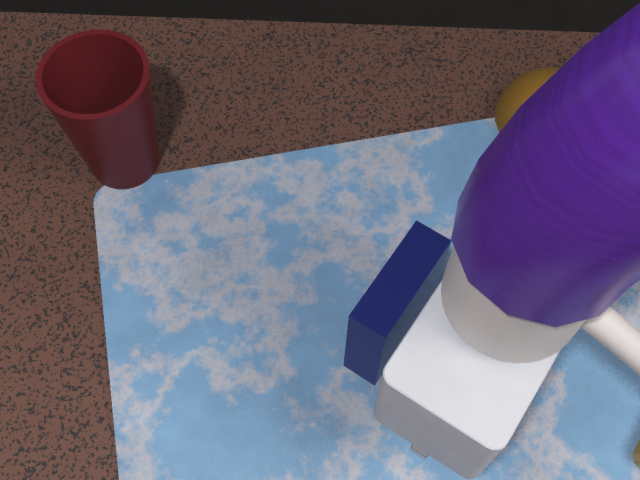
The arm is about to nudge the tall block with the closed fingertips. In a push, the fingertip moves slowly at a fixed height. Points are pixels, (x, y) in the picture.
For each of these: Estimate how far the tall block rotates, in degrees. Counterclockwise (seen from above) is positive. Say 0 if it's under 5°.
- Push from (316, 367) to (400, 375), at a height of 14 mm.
62
